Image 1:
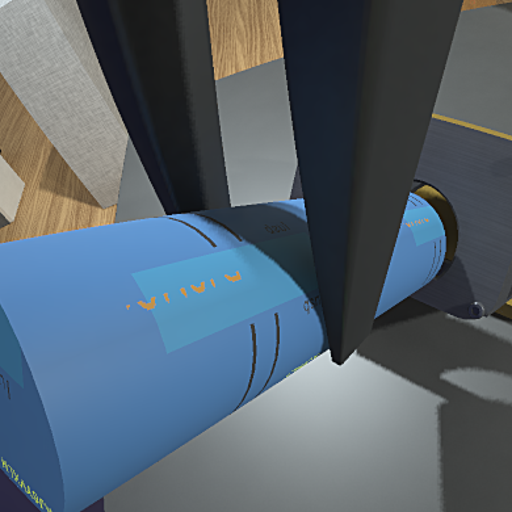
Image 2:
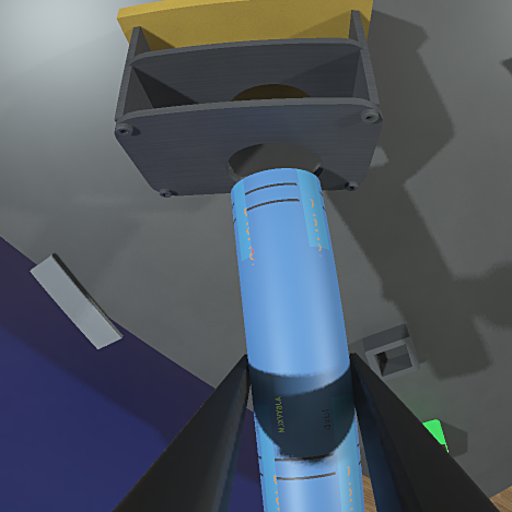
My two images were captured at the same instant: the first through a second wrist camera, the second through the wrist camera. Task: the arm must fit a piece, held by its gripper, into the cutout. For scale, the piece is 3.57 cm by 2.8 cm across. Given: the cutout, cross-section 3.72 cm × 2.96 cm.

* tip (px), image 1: (395,242)
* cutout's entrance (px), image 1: (408,233)
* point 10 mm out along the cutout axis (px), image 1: (395,235)
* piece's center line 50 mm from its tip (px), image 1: (325,267)
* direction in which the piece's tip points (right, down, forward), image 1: [0.38, -0.21, 0.90]
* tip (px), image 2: (275,190)
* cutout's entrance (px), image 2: (274,168)
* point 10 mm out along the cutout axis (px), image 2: (274,191)
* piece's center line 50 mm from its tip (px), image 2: (293,315)
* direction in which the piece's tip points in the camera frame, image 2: [-0.10, -0.96, 0.27]
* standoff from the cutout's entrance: 8.8 mm
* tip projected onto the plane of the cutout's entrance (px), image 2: (275,171)
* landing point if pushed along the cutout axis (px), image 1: (406,239)
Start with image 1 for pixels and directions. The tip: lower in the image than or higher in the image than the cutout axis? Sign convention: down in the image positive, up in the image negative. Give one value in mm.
2.0
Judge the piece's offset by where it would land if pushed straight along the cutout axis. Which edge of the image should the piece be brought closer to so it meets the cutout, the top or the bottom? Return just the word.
top
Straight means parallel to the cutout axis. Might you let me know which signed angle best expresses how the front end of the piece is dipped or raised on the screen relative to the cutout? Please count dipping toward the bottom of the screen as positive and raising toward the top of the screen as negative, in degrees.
-3°
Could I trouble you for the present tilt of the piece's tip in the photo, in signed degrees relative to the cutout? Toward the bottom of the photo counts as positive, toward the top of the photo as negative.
-3°
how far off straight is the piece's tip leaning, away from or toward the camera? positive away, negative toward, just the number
+6°
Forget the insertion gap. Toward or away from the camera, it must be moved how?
Toward the camera
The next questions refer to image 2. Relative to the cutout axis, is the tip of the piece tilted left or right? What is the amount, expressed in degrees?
left, 7°
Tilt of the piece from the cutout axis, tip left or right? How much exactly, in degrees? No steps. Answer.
left, 7°
